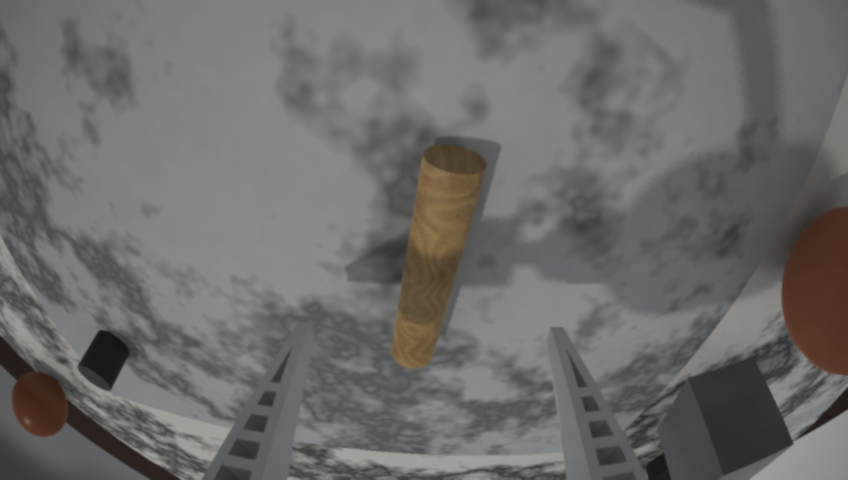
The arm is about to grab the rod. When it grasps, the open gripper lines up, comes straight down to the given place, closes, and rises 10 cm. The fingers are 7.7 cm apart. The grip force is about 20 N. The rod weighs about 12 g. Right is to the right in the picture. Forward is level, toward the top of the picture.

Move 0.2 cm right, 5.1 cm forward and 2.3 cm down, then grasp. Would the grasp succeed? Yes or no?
Yes

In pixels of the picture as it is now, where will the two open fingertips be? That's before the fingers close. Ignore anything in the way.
[306, 155] and [569, 159]

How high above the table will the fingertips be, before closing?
0.3 cm
